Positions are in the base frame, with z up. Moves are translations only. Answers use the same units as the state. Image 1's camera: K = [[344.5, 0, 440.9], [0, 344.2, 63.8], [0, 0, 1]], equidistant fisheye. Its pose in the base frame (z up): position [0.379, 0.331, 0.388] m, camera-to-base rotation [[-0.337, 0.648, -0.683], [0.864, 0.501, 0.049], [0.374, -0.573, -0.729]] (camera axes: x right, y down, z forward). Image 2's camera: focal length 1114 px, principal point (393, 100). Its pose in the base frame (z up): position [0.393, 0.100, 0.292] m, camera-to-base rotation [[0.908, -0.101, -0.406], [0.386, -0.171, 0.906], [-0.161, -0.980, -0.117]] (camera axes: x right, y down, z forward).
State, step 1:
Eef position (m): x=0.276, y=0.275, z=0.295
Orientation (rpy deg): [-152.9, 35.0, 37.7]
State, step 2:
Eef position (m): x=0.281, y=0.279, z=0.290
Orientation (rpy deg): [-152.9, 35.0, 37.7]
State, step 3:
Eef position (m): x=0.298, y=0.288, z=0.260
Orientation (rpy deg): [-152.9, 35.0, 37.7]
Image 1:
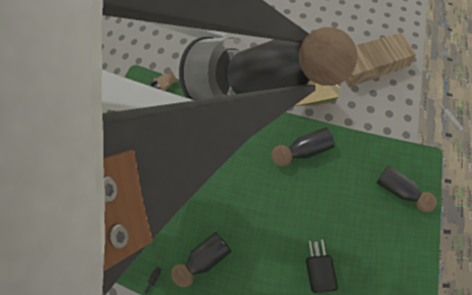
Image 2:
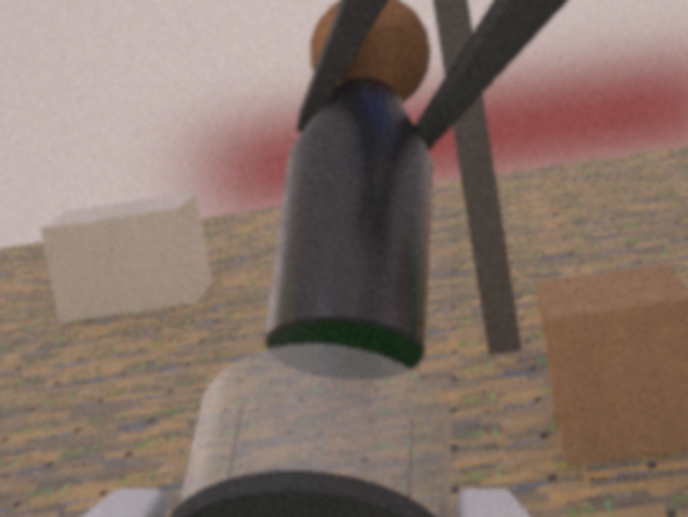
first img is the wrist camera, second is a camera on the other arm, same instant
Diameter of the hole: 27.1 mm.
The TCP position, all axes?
x=0.298, y=0.288, z=0.260

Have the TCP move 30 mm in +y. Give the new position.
x=0.298, y=0.318, z=0.260

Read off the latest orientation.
[-152.9, 35.0, 37.7]

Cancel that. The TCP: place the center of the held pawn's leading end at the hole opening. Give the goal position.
x=0.299, y=0.276, z=0.253
